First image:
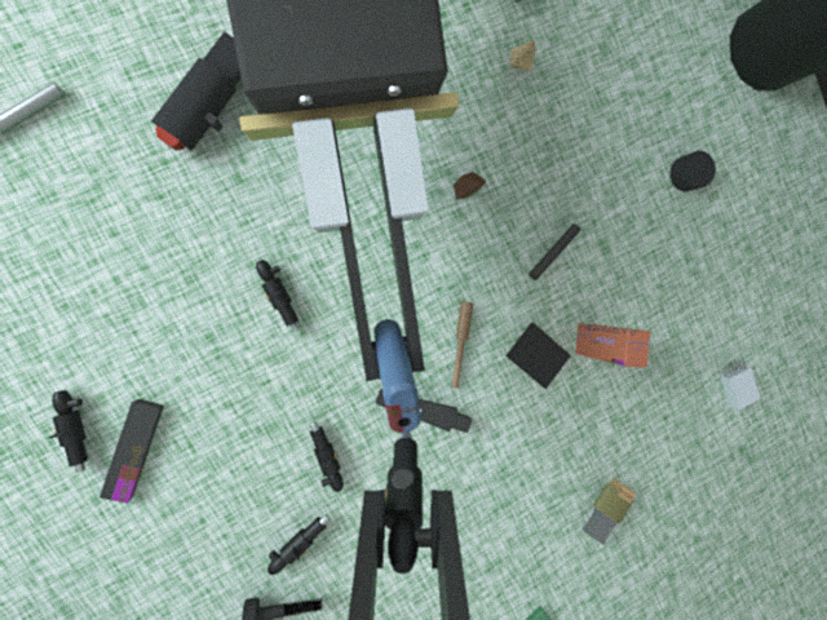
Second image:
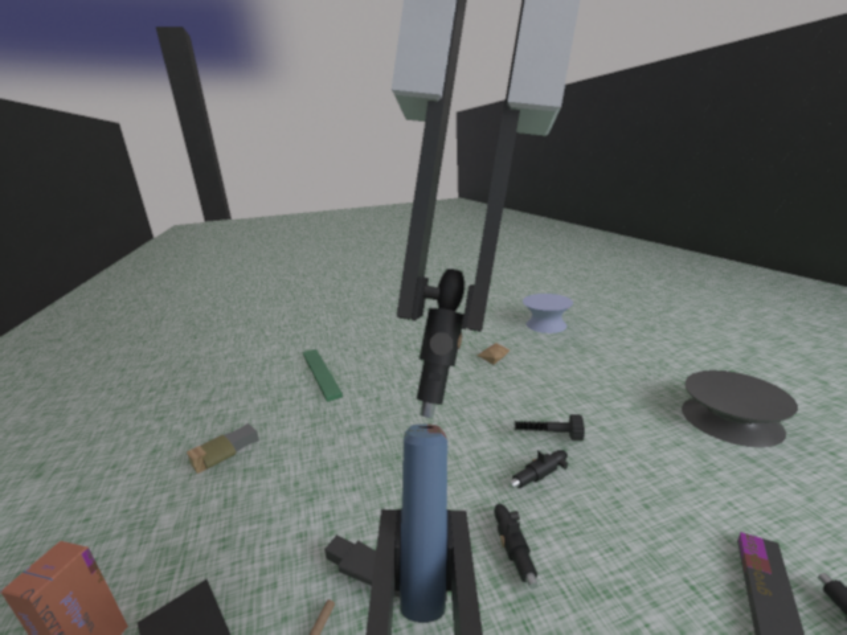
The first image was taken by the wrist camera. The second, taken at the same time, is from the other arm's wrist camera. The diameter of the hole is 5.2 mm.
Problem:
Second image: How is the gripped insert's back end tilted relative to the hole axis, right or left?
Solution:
right
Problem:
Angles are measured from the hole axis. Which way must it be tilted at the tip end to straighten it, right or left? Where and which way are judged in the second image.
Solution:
right
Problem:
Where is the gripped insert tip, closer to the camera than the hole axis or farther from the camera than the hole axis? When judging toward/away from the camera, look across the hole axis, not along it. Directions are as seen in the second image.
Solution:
farther
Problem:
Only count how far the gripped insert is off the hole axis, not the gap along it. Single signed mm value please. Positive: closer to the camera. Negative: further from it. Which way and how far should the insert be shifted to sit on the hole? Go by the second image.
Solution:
5
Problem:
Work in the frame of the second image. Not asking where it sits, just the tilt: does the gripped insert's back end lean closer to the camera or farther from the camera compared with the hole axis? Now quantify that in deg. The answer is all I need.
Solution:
closer, 1°
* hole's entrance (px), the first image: (404, 422)
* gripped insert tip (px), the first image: (406, 435)
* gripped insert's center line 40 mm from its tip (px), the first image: (403, 535)
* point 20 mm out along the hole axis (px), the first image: (413, 464)
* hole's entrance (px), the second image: (425, 427)
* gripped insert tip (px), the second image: (426, 416)
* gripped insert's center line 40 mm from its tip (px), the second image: (449, 298)
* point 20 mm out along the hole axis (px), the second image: (427, 364)
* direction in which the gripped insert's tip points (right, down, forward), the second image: [-0.19, 0.98, -0.06]
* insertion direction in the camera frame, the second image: [-0.02, 1.00, -0.08]
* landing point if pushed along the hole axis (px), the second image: (426, 424)
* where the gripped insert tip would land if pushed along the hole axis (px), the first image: (405, 430)
